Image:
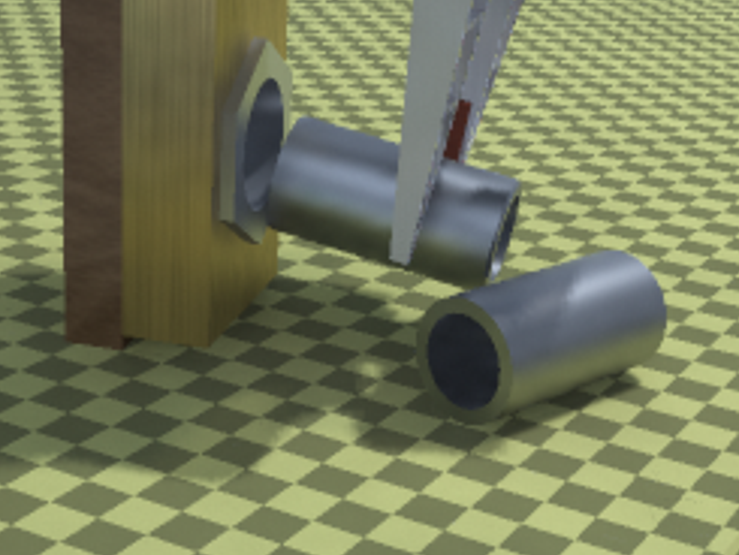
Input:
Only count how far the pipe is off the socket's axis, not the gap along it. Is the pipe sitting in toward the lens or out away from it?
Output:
out

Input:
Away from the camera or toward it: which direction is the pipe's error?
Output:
Away from the camera.

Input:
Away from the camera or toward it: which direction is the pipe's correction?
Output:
Toward the camera.

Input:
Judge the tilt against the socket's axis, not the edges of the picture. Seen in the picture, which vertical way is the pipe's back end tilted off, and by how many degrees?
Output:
Down, 9°

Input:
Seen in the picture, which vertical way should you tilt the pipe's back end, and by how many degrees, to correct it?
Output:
Up, 9°

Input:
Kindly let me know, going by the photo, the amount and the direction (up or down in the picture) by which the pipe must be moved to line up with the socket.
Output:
Up, 8 mm
